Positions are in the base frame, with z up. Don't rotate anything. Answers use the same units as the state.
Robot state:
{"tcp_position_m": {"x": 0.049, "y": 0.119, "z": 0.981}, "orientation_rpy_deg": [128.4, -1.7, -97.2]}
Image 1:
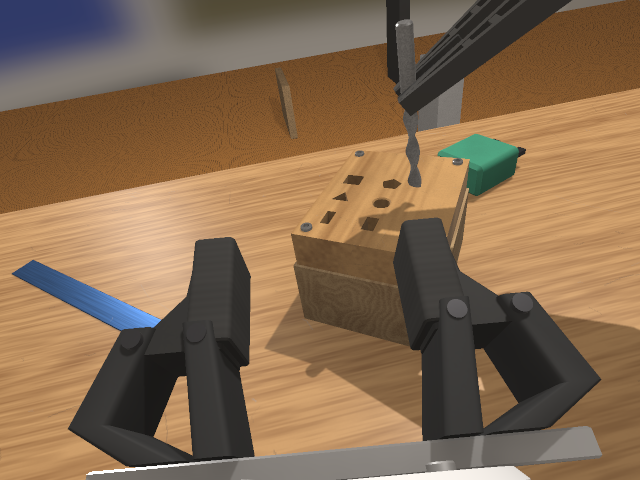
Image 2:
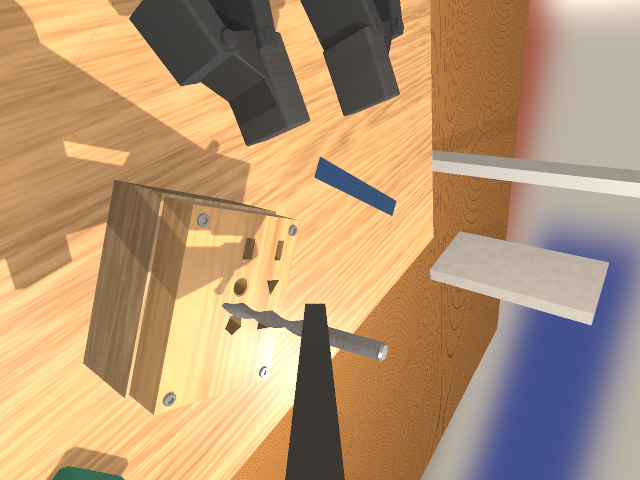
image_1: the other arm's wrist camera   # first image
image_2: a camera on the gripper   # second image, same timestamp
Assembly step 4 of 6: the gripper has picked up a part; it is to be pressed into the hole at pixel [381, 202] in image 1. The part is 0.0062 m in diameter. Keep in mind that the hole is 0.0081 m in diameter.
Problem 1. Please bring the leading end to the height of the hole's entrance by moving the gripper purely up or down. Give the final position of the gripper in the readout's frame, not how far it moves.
{"x": 0.049, "y": 0.119, "z": 0.972}
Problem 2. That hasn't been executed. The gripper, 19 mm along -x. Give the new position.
{"x": 0.030, "y": 0.119, "z": 0.981}
